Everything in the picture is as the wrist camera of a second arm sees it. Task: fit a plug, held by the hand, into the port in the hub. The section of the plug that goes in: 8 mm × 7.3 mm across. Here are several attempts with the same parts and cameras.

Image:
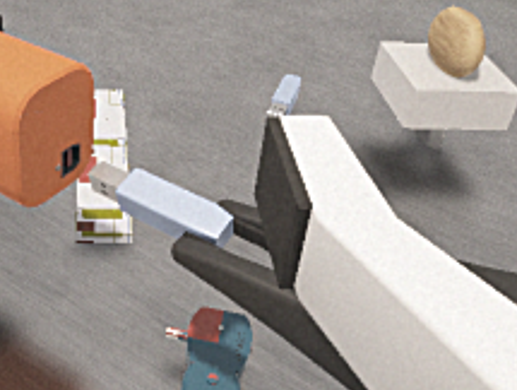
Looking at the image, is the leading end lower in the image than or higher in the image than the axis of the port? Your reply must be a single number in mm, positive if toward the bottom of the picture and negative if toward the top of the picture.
0.9
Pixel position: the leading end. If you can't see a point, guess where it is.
[96, 174]

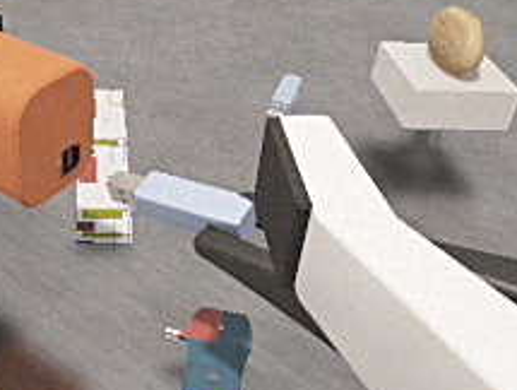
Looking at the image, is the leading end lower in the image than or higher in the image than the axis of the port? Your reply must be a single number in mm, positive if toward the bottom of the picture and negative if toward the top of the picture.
1.3
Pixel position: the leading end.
[114, 184]

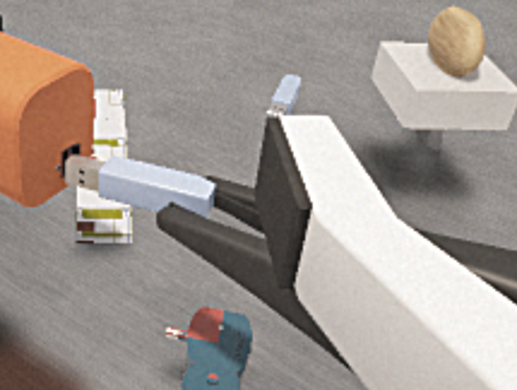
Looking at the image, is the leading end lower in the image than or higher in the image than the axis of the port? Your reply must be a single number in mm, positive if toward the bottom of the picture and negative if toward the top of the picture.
2.6
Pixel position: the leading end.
[69, 167]
